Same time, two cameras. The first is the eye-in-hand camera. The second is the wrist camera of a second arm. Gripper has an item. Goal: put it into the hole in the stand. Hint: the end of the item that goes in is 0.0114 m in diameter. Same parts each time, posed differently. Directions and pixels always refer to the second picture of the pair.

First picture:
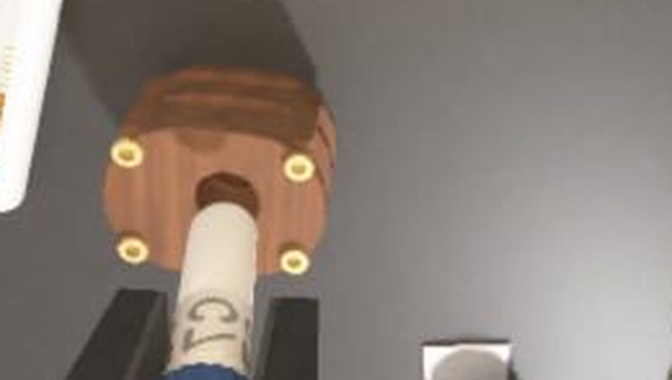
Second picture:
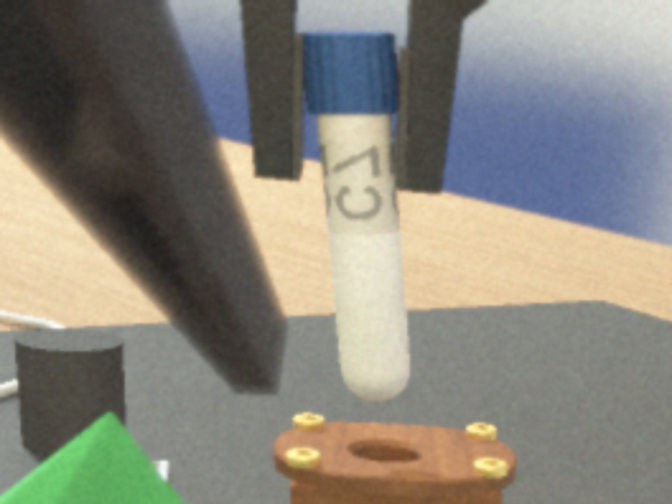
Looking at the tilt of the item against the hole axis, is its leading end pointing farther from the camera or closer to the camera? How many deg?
farther, 1°

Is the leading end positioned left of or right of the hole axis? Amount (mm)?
left, 2 mm

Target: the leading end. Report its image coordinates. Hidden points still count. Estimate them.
(378, 399)

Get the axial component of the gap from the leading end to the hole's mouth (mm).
10 mm

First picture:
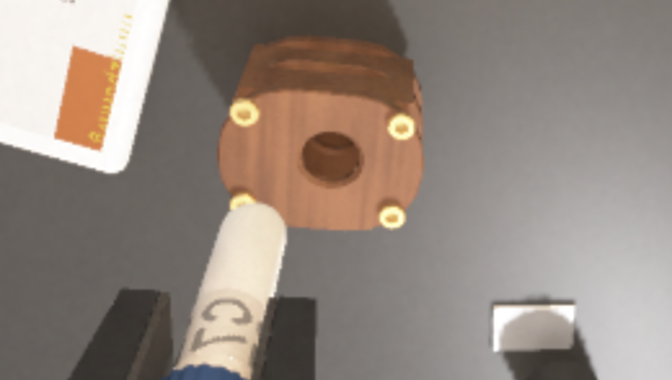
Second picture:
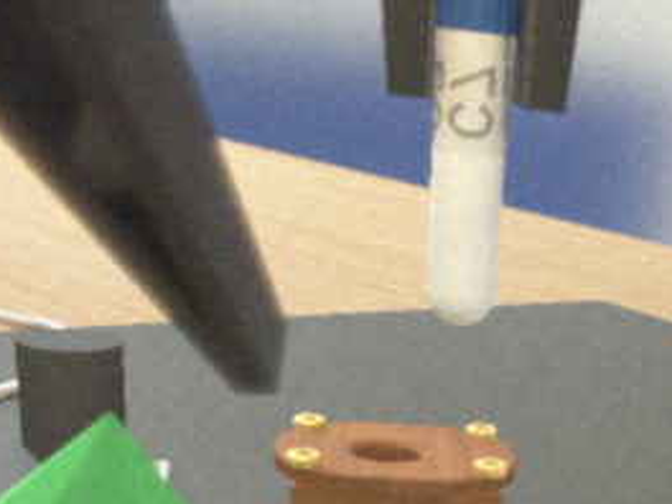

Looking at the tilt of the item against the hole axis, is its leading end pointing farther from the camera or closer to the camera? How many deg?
0°

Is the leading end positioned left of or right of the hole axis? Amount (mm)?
right, 11 mm

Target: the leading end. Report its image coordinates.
(459, 324)

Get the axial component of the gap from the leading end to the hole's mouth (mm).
23 mm

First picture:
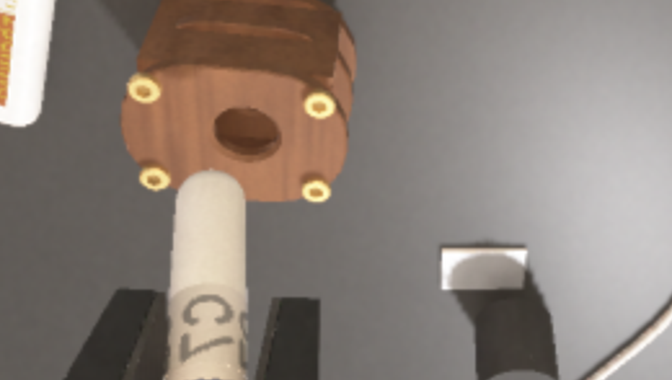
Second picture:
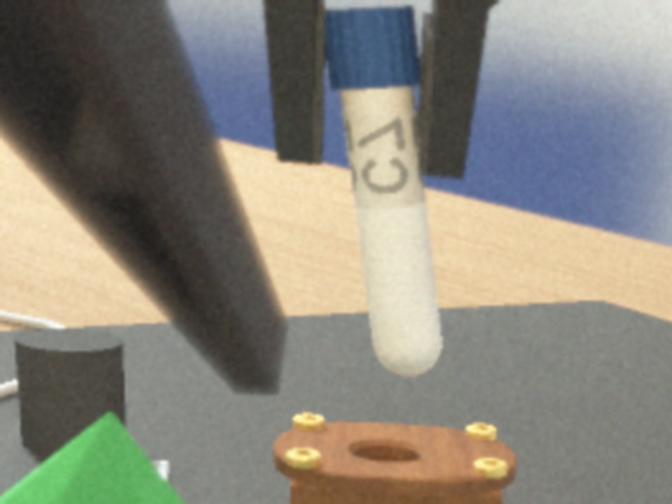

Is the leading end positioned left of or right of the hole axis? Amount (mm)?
right, 4 mm

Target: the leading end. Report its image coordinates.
(411, 374)

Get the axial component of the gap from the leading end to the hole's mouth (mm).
14 mm

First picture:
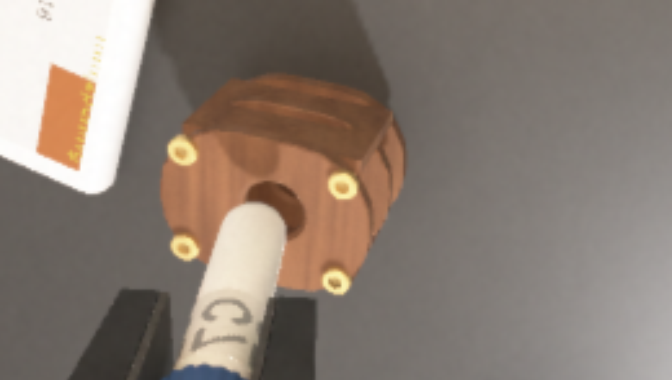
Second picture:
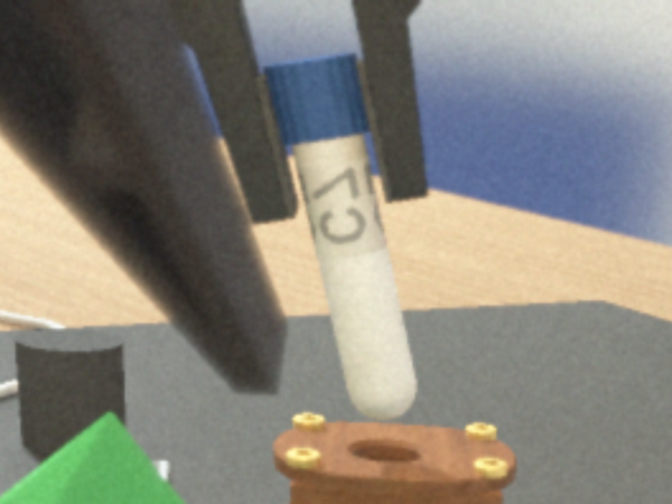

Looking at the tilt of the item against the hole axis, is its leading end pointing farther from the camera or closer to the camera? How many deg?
0°

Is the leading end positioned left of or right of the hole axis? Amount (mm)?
0 mm

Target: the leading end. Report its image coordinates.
(389, 417)

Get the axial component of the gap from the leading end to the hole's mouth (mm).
7 mm
